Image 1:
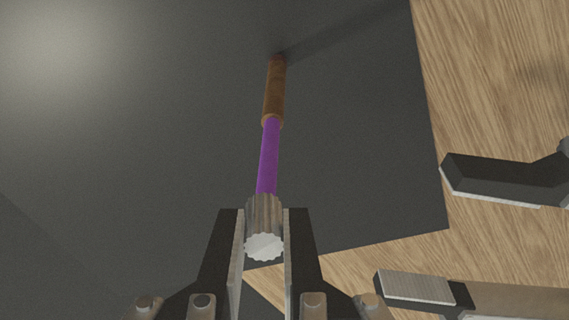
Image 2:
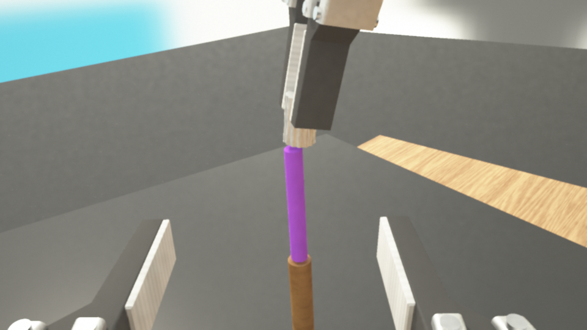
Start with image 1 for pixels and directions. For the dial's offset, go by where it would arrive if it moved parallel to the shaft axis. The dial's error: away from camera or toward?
Toward the camera.
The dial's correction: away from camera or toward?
Away from the camera.
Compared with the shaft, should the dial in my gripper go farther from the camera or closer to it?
It should go farther from the camera.
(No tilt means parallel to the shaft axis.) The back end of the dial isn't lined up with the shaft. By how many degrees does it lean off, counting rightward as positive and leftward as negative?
+4°
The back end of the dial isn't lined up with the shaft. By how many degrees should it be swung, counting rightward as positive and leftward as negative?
-4°
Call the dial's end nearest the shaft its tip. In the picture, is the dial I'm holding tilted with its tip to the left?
Yes
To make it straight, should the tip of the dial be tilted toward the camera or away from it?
The tip should be tilted 5° toward the camera.
